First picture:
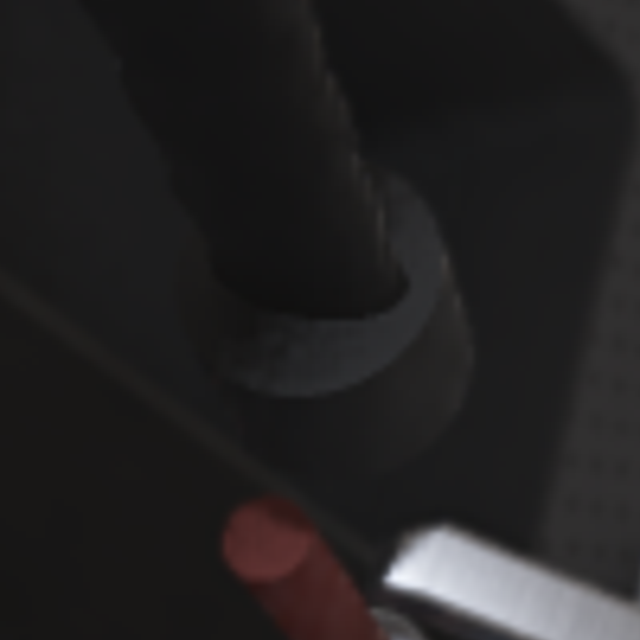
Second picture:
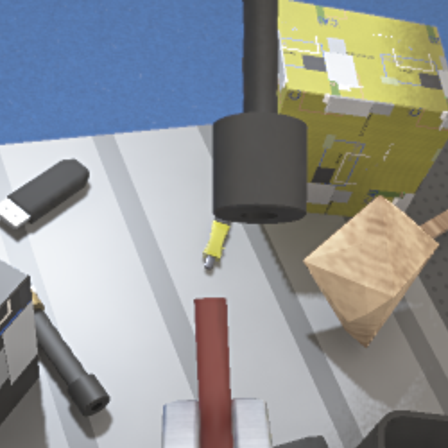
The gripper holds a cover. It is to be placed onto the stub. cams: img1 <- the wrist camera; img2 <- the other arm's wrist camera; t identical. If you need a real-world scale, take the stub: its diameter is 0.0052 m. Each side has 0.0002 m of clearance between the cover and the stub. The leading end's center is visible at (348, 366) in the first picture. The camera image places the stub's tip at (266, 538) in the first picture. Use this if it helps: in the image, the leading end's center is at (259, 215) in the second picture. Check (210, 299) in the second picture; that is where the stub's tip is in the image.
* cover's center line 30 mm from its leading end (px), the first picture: (241, 111)
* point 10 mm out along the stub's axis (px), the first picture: (226, 483)
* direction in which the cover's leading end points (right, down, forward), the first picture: [-0.01, 0.50, 0.86]
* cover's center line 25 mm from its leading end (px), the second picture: (260, 38)
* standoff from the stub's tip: 11.6 mm
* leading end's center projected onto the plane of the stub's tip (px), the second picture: (262, 294)
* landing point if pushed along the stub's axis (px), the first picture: (386, 435)

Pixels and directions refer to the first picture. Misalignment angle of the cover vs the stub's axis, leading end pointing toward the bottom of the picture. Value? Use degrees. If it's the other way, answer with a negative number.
2

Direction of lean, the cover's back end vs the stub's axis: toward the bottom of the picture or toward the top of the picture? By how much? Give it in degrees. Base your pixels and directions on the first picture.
up, 2 degrees

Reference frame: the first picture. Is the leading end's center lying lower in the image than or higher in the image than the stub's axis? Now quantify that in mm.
higher, 6.3 mm

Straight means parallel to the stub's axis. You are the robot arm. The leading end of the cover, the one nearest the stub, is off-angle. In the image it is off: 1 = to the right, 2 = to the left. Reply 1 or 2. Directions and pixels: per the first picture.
2

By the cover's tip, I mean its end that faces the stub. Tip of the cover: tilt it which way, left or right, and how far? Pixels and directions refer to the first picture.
2° to the right

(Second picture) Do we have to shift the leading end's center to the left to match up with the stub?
yes

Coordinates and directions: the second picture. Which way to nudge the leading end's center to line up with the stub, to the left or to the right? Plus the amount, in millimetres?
left, 8.0 mm
